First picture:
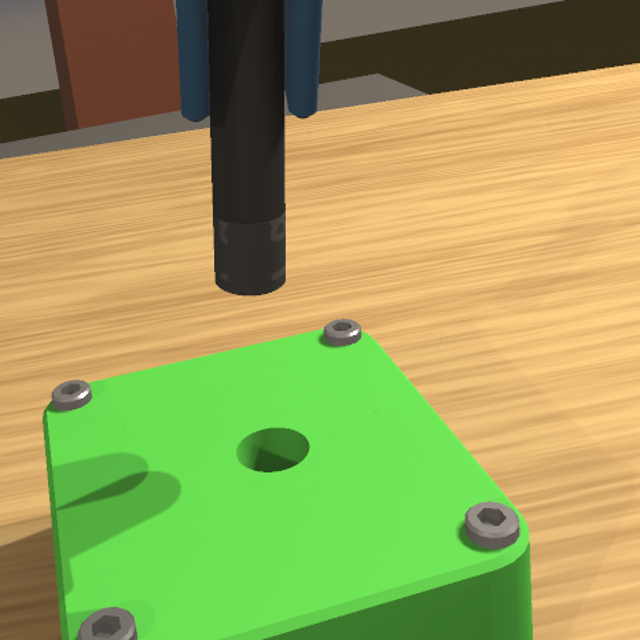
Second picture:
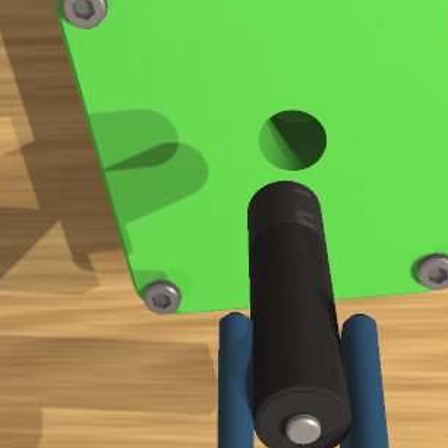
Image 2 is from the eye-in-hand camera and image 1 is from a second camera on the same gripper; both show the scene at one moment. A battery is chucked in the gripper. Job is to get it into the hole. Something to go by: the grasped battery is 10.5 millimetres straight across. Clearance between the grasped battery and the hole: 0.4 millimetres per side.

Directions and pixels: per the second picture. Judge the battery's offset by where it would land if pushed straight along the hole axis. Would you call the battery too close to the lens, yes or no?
Yes
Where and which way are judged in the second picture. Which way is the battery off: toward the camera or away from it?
Toward the camera, 2.6 mm.
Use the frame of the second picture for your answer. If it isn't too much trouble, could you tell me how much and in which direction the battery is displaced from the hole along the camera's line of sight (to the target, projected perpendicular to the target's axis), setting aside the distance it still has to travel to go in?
2.6 mm toward the camera
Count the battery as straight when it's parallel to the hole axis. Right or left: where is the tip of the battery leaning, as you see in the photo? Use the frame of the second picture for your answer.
left
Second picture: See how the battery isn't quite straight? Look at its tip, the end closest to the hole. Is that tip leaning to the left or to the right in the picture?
Left
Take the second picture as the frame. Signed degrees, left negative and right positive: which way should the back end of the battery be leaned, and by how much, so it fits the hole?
-5°
